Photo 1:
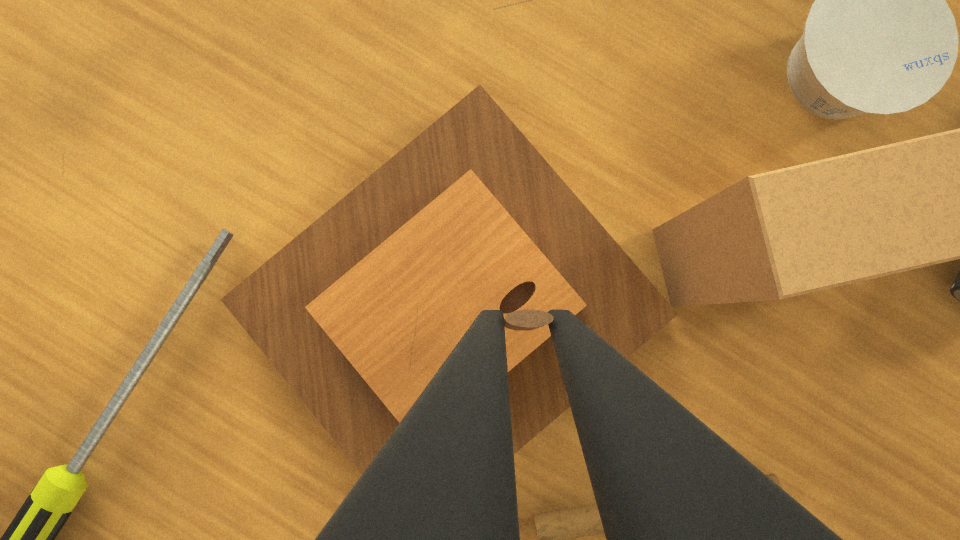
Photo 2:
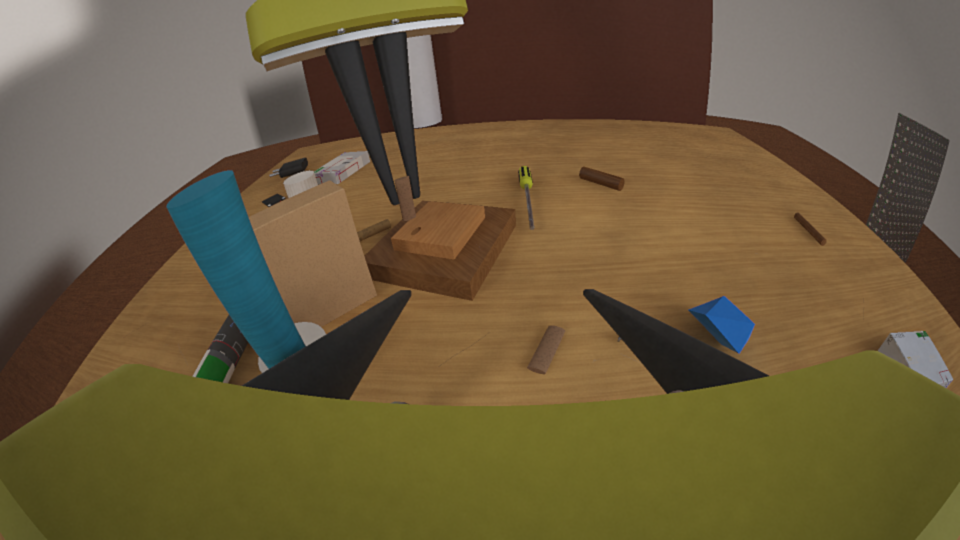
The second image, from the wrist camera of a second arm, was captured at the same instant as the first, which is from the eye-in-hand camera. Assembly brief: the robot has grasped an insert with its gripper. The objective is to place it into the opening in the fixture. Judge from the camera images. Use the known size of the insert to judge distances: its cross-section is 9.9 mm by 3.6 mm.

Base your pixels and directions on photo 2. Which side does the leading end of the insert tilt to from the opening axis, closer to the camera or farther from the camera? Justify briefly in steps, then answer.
Leading end at [409, 218]
30 mm back along its center line: [401, 179]
If it were straight, that would be at [401, 178]
The difference has a component of 0.6 px closer to the camera
At about 0.53 px/mm, that's 0.6 / 0.53 = 1.1 mm
Its rear end leans asin(1.1 / 30) = 2° that way, so its leading end points farther from the camera
Final answer: farther
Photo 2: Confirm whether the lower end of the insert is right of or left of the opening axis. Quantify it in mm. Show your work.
Leading end at [409, 218], opening at [415, 231]
Gap along the axis ≈ 7.2 mm
Pushed straight in, it lands at [411, 227]
Its miss has a component of 3.6 px left
Scale that way ≈ 1.44 px/mm
Offset = 3.6 / 1.44 = 2.5 mm
Final answer: left, 2.5 mm
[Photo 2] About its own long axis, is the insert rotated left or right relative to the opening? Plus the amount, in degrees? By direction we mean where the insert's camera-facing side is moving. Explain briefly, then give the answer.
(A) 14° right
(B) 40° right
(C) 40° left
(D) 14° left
Across its leading end, its midline runs from [403, 220] to [415, 216]
Matched to the opening, that would run from [406, 222] to [412, 215]
So it's rolled about 40° left
Final answer: C
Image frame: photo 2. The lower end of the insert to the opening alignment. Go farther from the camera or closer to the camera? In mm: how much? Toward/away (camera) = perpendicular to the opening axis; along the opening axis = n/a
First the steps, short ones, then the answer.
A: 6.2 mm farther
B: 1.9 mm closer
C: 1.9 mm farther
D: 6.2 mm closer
Leading end at [409, 218], opening at [415, 231]
Gap along the axis ≈ 7.2 mm
Pushed straight in, it lands at [411, 227]
Its miss has a component of 4.3 px farther from the camera
Scale that way ≈ 0.69 px/mm
Offset = 4.3 / 0.69 = 6.2 mm
Final answer: D
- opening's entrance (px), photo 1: [517, 297]
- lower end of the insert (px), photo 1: [522, 323]
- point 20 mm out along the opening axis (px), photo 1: [520, 294]
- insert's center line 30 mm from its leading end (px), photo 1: [529, 318]
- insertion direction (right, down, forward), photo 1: [0.02, 0.07, 1.00]
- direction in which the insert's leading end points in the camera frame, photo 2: [0.08, 0.78, 0.62]
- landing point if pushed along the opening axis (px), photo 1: [521, 323]
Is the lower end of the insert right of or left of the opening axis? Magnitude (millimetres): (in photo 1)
right, 0.9 mm
